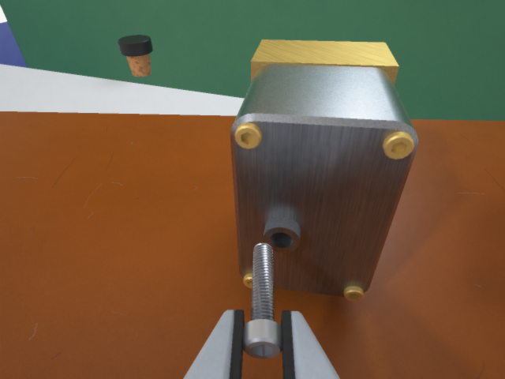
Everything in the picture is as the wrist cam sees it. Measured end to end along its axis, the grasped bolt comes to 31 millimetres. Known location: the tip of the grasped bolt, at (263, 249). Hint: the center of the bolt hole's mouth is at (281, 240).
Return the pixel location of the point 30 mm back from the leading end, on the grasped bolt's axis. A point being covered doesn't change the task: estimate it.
(262, 346)
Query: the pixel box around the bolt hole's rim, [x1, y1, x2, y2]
[270, 232, 292, 248]
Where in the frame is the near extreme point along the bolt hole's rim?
(282, 232)
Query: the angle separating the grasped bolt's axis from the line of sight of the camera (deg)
48°
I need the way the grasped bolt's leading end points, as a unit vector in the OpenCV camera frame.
[0.03, -0.61, 0.79]
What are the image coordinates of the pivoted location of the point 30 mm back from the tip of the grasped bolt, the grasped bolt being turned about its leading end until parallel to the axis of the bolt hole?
(246, 346)
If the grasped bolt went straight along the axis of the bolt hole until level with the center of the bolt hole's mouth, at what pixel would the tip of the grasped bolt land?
(265, 238)
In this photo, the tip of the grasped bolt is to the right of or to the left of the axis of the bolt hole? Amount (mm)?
left, 5.1 mm
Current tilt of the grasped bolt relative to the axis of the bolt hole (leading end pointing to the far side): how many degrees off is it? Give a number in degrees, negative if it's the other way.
2
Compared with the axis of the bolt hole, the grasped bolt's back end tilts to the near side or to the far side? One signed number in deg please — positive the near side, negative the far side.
2
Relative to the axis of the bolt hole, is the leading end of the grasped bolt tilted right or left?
left
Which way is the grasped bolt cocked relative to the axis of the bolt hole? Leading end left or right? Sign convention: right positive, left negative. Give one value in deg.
-7
